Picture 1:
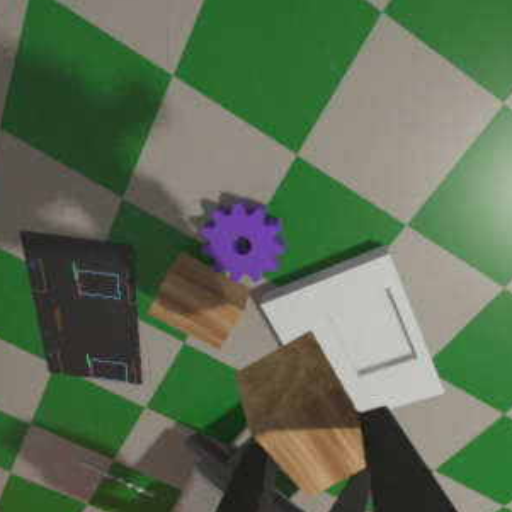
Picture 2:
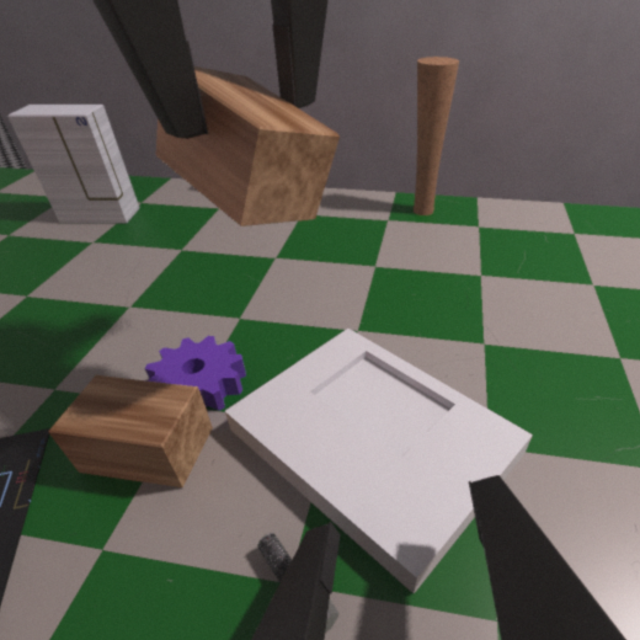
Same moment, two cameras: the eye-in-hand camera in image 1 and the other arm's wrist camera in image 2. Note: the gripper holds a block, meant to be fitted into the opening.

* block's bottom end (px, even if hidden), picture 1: (297, 387)
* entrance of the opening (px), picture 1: (372, 335)
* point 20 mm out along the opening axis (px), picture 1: (378, 360)
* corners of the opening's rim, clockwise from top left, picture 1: (325, 310), (388, 287), (418, 358), (358, 377)
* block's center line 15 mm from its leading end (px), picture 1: (314, 425)
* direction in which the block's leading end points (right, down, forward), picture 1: [-0.26, -0.52, 0.81]
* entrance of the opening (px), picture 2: (381, 397)
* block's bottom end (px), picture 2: (236, 189)
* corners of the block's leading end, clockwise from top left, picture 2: (158, 158), (233, 160), (312, 219), (241, 226)
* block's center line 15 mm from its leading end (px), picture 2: (247, 130)
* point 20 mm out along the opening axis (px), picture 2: (383, 356)
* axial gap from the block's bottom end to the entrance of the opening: 69.5 mm
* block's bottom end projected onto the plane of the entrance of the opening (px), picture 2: (272, 374)
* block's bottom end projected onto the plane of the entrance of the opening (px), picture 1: (303, 284)
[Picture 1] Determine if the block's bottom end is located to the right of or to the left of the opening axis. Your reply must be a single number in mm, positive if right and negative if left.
-29.3
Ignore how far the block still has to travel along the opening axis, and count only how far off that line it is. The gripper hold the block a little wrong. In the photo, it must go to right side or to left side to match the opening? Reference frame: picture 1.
Right side
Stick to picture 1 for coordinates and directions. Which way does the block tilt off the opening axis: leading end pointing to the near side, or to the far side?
near side
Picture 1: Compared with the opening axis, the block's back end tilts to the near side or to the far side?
far side
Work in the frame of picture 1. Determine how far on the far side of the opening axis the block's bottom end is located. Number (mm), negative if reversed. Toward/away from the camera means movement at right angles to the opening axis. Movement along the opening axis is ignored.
-30.5
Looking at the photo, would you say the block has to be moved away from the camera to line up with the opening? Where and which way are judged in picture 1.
Yes
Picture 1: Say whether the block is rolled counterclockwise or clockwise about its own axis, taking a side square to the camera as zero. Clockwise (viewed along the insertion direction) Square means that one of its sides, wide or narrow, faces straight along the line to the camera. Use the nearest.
counterclockwise
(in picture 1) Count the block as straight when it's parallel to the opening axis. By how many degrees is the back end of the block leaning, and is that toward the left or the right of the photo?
19°, toward the right.
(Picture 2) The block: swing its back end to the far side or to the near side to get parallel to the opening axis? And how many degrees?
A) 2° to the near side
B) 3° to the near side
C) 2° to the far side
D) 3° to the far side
A
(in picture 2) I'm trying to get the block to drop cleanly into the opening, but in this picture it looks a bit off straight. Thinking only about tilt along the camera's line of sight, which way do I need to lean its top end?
Toward the camera
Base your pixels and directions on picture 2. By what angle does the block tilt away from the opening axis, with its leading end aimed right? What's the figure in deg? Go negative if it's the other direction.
-20
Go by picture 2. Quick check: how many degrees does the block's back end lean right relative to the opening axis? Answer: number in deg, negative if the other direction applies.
20
